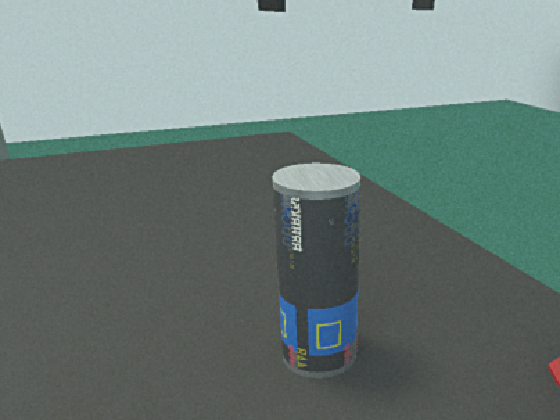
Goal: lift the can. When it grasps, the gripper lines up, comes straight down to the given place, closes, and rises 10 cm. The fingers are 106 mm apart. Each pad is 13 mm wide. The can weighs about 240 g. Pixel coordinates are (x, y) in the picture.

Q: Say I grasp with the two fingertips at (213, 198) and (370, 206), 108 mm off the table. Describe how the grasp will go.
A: A finger catches its edge, and pushes it aside.
